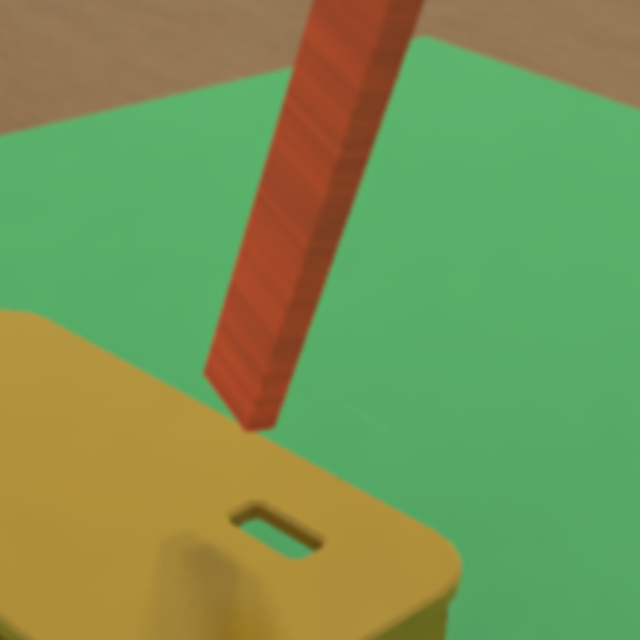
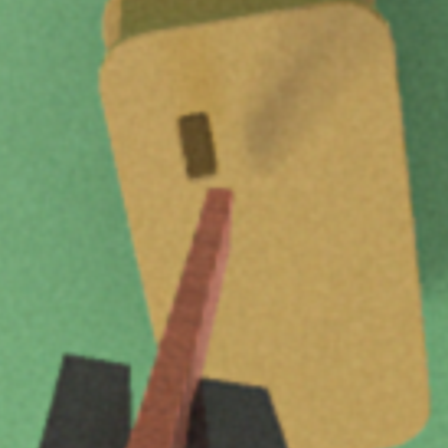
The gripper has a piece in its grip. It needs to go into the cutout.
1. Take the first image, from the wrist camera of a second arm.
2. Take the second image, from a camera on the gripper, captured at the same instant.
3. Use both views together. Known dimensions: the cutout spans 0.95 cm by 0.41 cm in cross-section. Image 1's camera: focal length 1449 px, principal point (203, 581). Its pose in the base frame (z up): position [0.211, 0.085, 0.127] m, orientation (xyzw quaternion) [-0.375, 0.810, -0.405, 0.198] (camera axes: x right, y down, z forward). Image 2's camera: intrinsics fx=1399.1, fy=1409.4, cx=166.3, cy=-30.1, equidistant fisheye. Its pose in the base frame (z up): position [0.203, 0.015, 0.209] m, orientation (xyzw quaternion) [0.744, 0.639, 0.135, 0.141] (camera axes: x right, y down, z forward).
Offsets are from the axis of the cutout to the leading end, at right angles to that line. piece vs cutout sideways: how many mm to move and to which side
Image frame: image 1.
3.4 mm, right
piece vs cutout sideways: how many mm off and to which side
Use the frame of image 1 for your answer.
3.4 mm, left
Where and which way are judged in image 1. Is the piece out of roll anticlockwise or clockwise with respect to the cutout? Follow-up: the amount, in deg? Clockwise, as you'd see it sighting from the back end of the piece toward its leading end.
Clockwise, 12 degrees
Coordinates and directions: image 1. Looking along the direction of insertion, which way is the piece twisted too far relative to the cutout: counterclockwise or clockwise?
clockwise
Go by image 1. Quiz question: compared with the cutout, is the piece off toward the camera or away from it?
Away from it
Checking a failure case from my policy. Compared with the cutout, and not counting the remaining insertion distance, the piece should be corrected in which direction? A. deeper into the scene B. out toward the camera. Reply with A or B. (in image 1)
B
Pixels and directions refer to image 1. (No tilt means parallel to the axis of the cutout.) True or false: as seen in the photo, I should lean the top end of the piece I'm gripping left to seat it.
True
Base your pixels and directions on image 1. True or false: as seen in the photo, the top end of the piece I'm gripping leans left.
False
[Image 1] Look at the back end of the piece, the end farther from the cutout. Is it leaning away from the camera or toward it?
Toward it
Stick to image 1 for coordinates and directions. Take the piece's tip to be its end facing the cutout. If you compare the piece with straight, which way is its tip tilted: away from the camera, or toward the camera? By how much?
Away from the camera, 8 degrees
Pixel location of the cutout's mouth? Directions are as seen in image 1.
(275, 528)
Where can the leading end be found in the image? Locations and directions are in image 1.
(238, 399)
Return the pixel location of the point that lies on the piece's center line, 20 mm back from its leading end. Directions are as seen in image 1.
(300, 206)
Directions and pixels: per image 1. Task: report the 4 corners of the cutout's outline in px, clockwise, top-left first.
(225, 516), (257, 500), (327, 541), (295, 559)
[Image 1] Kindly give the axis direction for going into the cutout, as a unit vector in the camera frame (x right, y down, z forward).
[0.02, 0.80, 0.59]
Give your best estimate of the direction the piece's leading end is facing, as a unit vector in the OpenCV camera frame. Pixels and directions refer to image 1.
[-0.23, 0.68, 0.69]
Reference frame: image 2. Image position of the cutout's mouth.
(198, 147)
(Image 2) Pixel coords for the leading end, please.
(218, 221)
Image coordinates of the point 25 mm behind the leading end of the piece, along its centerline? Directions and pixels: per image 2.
(200, 292)
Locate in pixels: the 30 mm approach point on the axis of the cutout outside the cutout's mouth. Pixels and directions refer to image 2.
(209, 280)
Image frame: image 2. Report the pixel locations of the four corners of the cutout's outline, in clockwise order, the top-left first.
(176, 118), (208, 113), (219, 175), (188, 180)
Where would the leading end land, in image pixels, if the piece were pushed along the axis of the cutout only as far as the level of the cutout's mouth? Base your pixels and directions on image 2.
(213, 168)
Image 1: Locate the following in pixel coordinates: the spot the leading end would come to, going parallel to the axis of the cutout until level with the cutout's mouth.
(239, 519)
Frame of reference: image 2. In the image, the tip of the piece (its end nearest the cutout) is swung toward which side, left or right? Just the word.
right
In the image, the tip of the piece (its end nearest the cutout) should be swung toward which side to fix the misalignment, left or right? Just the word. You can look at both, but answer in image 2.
left
